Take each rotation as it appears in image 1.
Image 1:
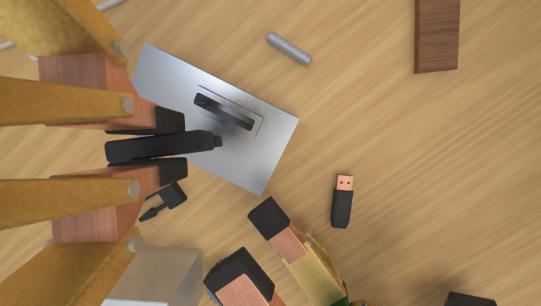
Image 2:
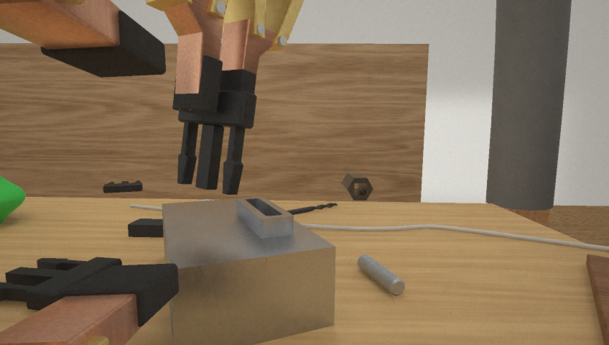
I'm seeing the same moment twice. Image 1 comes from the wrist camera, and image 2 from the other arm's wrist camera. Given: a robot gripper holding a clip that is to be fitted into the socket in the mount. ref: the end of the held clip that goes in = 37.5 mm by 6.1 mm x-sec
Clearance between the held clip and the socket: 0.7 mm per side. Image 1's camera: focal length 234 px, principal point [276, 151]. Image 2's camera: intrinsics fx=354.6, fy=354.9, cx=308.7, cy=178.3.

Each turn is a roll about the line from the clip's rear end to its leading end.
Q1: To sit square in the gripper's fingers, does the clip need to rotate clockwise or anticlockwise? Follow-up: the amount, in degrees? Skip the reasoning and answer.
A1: Clockwise, 5°
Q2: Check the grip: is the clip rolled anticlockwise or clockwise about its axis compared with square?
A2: Anticlockwise
